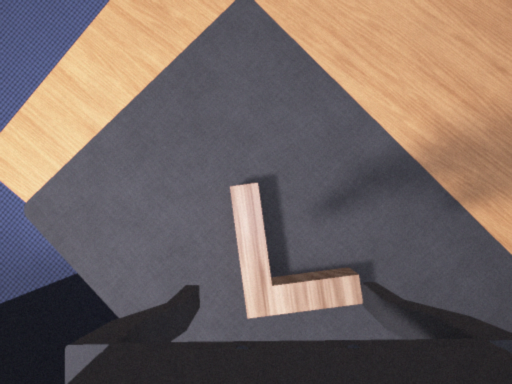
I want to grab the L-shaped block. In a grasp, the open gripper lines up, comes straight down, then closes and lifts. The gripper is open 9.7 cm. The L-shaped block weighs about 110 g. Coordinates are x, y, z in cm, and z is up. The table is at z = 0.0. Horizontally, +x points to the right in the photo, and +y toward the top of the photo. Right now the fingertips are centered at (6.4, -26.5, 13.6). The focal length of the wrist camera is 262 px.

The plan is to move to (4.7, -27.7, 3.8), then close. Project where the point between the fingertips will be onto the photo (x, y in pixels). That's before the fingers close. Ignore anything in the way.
(254, 271)

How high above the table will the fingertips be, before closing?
3.8 cm

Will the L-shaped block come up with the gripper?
No
